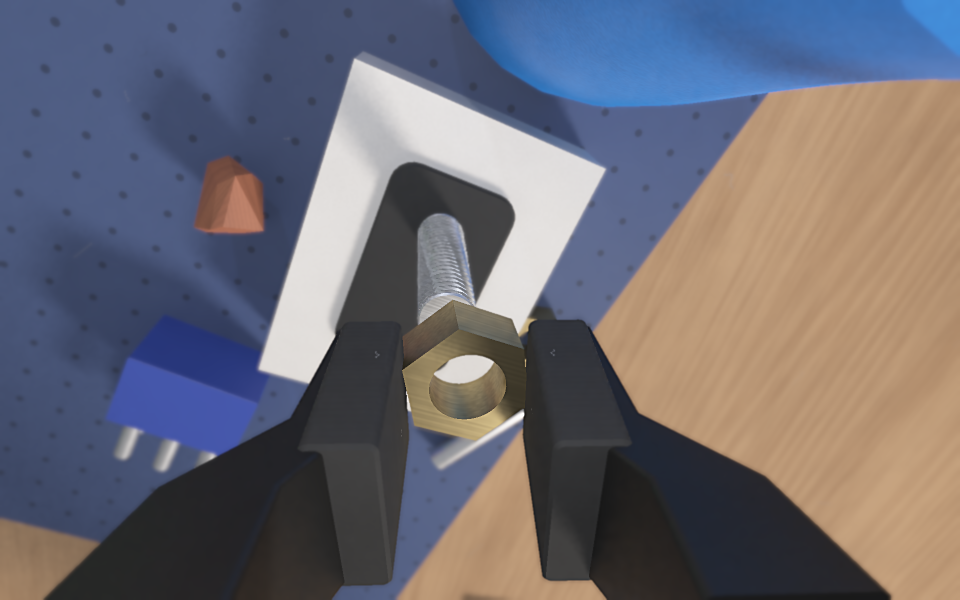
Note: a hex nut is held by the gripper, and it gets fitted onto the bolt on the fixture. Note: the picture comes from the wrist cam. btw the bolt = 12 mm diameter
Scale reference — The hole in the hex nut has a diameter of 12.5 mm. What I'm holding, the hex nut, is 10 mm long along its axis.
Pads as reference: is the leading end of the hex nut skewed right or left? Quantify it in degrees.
6° left
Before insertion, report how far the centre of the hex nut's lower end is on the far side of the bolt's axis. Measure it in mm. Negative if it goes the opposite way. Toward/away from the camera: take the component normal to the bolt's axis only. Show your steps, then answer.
Leading end at (461, 354), bolt at (447, 320)
Gap along the axis ≈ 10.9 mm
Pushed straight on, it lands at (457, 322)
Its miss has a component of 3.7 px away from the camera
Scale that way ≈ 4.47 px/mm
Offset = 3.7 / 4.47 = 0.8 mm
=> 0.8
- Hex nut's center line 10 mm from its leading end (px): (467, 387)
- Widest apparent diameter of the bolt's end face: 60 px
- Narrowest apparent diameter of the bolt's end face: 51 px
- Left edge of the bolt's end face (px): (417, 323)
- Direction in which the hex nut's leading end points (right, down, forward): [-0.14, -0.45, 0.88]
